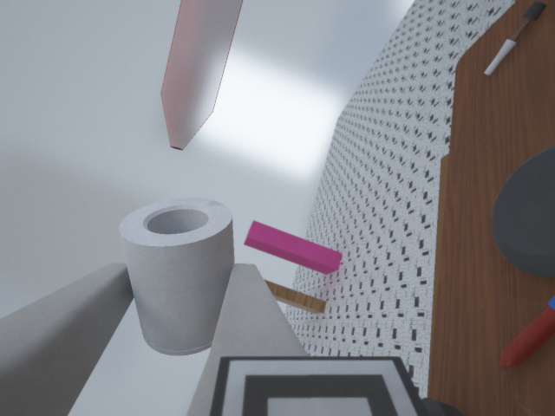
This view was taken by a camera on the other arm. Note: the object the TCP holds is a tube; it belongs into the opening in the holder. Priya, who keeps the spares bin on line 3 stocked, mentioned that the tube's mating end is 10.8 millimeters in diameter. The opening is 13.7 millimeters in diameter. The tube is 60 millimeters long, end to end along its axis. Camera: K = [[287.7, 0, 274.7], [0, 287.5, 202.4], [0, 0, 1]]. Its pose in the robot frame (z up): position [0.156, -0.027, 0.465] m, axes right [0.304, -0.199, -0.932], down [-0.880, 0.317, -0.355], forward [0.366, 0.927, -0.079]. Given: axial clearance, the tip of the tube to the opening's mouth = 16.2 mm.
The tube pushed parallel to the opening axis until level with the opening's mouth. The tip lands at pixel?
[184, 216]
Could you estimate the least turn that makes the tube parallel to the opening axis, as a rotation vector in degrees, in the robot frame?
[-10, -14, -9]
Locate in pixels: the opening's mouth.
[178, 218]
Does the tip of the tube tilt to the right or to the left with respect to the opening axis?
Left
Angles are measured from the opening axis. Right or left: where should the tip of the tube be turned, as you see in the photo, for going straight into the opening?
right
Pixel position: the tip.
[176, 148]
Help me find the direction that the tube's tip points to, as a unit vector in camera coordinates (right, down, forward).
[-0.32, 0.92, 0.23]
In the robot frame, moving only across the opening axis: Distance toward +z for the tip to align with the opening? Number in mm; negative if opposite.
1.1
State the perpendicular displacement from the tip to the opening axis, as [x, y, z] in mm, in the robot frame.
[-1.1, -0.5, 1.1]
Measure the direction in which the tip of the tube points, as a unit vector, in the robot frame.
[-0.82, 0.57, -0.05]
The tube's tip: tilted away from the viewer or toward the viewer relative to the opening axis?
Toward
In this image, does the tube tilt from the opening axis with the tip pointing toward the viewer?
Yes
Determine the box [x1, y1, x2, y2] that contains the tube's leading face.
[170, 146, 183, 150]
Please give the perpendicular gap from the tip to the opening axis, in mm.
1.6
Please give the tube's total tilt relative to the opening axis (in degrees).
20
